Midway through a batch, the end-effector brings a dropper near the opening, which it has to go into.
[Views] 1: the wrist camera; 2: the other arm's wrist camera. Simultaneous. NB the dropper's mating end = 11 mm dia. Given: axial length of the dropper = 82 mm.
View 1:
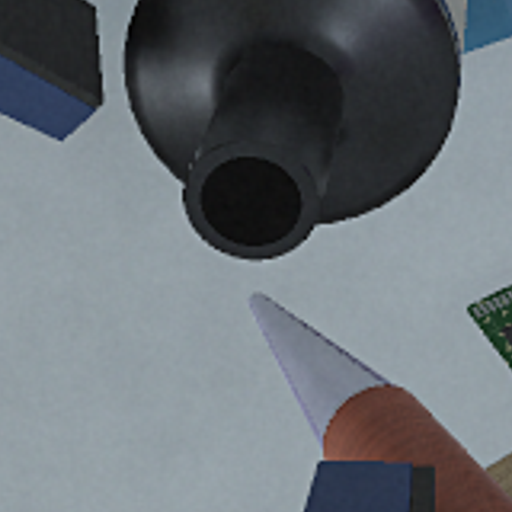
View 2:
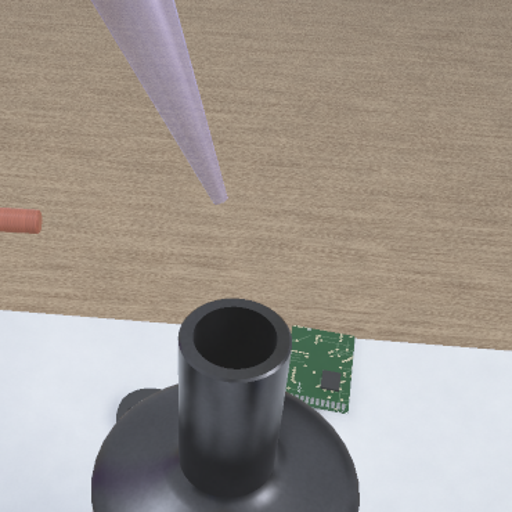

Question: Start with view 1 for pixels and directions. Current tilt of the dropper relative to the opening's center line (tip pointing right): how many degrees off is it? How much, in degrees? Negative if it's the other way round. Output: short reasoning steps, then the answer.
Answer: Tip at [256, 300]
30 mm back along its center line: [355, 413]
If it were straight, that would be at [214, 446]
The difference has a component of 125.5 px right
At about 9.31 px/mm, that's 125.5 / 9.31 = 13.5 mm
Its back end leans asin(13.5 / 30) = 27° that way, so its tip points left
=> -27
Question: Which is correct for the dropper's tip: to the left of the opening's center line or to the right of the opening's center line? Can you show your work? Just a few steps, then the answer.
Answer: Tip at [256, 300], opening at [251, 202]
Gap along the axis ≈ 25.8 mm
Pushed straight in, it lands at [284, 204]
Its miss has a component of 32.3 px right
Scale that way ≈ 7.26 px/mm
Offset = 32.3 / 7.26 = 4.4 mm
=> Right
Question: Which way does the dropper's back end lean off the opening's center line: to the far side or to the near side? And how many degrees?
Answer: Near side, 13 deg
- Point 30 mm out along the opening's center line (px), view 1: [213, 316]
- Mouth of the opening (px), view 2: [235, 336]
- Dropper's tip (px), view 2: [220, 200]
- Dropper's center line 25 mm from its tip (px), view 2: [149, 34]
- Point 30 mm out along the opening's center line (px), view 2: [245, 191]
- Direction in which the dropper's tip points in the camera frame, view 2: [0.39, 0.81, 0.45]
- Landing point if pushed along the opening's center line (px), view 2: [215, 322]
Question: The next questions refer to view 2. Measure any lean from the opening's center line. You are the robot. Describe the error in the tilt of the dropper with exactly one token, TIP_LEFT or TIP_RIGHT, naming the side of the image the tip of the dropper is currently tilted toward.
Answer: TIP_RIGHT
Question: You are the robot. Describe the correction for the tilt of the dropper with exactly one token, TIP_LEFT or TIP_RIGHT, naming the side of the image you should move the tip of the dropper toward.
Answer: TIP_LEFT
